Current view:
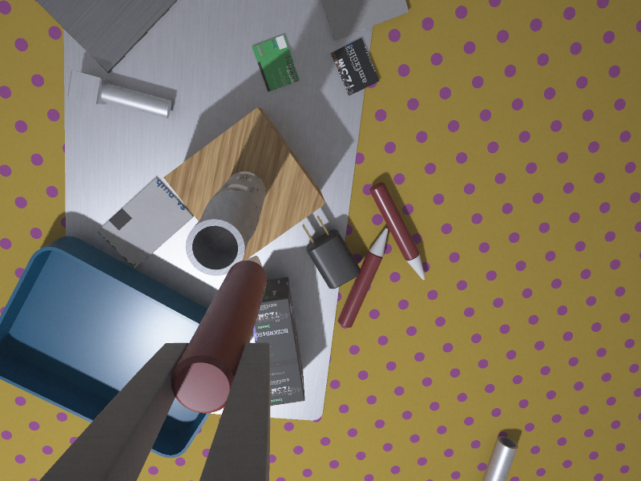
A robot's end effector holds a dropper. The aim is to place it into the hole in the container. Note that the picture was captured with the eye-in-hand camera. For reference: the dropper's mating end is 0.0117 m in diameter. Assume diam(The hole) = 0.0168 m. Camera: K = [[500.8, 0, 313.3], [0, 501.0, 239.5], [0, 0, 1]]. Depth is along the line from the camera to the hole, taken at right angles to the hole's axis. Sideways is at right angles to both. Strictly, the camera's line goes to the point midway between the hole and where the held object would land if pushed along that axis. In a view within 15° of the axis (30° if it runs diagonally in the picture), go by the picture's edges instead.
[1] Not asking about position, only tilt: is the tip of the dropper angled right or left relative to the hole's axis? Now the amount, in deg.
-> 3° right
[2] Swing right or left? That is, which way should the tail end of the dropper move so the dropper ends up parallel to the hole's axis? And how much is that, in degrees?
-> 3° right
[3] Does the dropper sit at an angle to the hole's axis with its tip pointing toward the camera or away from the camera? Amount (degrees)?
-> 2° toward
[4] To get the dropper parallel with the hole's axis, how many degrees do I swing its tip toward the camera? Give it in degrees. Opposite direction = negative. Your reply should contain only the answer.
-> -2
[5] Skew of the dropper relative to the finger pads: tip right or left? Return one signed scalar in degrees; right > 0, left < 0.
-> 0
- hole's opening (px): x=215, y=248
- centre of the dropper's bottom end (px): x=255, y=258
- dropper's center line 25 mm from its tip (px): x=245, y=282
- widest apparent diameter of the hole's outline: 46 px
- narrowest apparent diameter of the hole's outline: 43 px
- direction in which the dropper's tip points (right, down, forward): [0.01, -0.26, 0.97]
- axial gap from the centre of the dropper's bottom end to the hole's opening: 0.0096 m
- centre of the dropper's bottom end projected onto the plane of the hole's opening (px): x=257, y=251
